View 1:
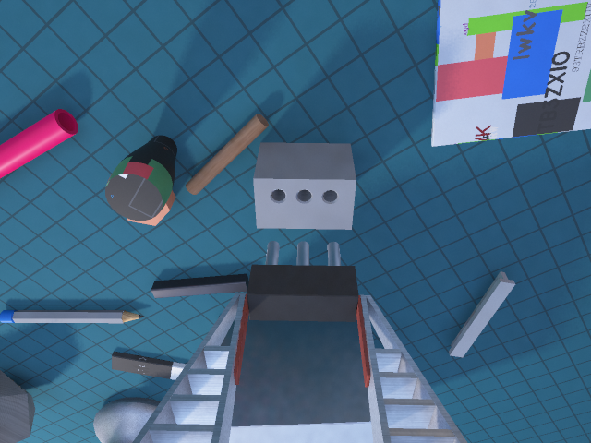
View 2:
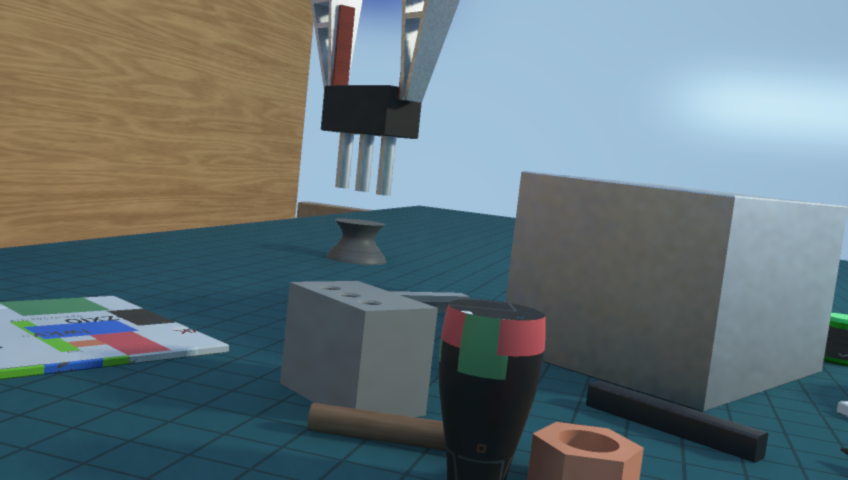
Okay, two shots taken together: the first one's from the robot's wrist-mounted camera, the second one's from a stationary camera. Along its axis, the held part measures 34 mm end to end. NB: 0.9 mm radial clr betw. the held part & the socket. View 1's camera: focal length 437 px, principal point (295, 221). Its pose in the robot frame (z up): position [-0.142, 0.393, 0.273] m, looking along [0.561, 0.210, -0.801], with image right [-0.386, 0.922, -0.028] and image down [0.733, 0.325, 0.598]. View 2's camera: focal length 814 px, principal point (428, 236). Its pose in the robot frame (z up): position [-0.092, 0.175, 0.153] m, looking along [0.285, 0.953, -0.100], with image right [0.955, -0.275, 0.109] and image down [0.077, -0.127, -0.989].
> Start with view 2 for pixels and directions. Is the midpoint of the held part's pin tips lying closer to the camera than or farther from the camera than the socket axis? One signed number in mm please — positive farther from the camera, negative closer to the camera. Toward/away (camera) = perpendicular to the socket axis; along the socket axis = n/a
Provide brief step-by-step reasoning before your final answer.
View 2: leading end at (362, 191), socket at (349, 294)
View 1: leading end at (303, 245), socket at (304, 196)
Let g be the gap along the axis, d the offset away from view 2's camera, and s the offset to the right in view 2
s ≈ 0.7 mm
In view 2 it looks 34.0 mm out along the axis: 0.98 g + 0.18 d = 34.0
In view 1 it looks 0.0 mm across the axis (right is positive): 0.83 d - 0.56 s = 0.0
Solving: g = 34.6 mm, d = 0.5 mm
So: 0.5
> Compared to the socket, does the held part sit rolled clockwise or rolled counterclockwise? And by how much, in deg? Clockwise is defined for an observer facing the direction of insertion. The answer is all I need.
0°
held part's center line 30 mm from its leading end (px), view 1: (302, 301)
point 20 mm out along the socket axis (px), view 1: (303, 222)
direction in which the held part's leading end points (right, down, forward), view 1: [0.02, -0.60, 0.80]
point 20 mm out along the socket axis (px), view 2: (355, 235)
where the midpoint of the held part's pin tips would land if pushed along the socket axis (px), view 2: (351, 294)
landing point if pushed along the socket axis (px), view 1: (304, 198)
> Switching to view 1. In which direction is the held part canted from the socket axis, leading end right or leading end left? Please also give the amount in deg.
0°
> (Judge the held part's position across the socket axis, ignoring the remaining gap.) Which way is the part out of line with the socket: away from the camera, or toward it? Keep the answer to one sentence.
It is out of line away from the camera.
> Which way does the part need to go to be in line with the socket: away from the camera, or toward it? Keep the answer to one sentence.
It needs to go toward the camera.
